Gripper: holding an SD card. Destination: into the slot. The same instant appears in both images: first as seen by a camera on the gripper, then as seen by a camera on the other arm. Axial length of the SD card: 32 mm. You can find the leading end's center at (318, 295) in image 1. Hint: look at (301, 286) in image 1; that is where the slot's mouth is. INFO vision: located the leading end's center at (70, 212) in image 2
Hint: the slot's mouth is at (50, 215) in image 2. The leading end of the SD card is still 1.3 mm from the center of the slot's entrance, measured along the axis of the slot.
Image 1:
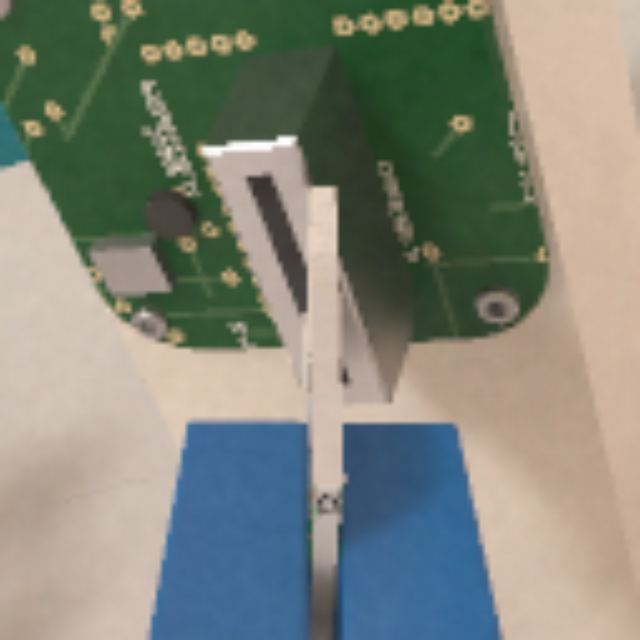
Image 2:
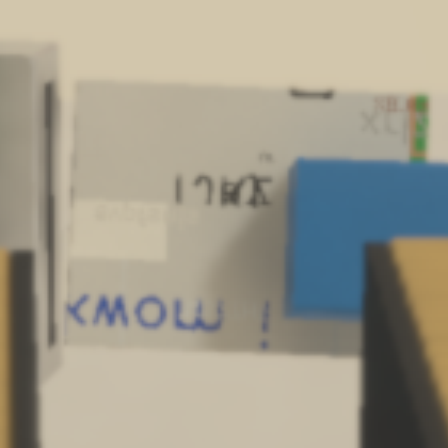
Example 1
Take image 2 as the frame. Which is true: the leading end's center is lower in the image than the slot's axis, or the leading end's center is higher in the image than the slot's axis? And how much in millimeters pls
higher, 0.4 mm
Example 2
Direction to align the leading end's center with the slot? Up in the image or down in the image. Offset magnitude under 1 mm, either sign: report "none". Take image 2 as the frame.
none
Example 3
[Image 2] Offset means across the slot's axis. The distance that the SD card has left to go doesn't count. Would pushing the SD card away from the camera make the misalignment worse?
Yes
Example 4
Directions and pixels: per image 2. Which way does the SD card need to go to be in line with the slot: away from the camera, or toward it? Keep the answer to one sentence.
It needs to go toward the camera.
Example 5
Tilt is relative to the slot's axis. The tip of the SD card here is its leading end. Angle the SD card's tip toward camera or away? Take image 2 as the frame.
away
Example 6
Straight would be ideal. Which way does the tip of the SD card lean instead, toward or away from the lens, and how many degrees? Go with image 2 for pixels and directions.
Toward the lens, 15°
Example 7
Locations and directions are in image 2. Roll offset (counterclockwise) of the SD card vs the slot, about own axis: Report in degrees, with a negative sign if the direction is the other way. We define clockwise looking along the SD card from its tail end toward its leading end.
-19
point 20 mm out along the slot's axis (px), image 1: (235, 453)
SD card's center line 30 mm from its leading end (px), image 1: (322, 572)
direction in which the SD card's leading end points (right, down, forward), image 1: [0.01, -0.72, 0.69]
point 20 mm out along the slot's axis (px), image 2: (270, 225)
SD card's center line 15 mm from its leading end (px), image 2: (236, 219)
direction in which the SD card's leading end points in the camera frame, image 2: [-1.00, -0.04, -0.01]
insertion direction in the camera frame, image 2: [-0.97, -0.03, 0.26]
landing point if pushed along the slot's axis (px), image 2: (56, 211)
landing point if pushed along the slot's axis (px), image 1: (322, 285)
